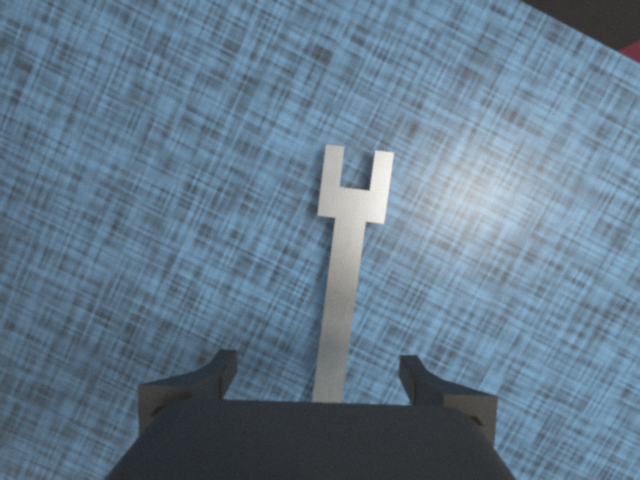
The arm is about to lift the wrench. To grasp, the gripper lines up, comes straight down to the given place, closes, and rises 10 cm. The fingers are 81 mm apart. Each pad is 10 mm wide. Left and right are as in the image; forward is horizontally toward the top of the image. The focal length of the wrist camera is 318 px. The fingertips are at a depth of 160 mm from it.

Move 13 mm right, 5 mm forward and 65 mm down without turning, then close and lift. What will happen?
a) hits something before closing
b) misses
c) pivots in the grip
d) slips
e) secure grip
e
